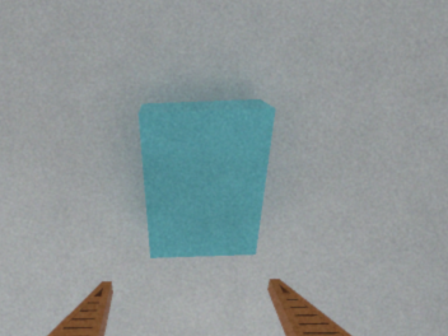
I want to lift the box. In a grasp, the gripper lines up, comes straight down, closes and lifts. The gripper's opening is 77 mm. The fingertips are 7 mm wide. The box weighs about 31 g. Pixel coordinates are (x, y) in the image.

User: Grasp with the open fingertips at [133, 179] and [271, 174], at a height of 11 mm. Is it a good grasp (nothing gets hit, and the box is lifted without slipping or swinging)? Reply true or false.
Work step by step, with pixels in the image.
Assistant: Way in: clear.
The fingers overlap it by 12 mm from their tips.
Width at the pads: 62 mm
Once gripped, the pads press on it head-on.
Weight: about 31 g
Center of mass: [202, 183], 4 mm horizontally from the middle of where it's gripped
The pads can hold that.
Answer: true
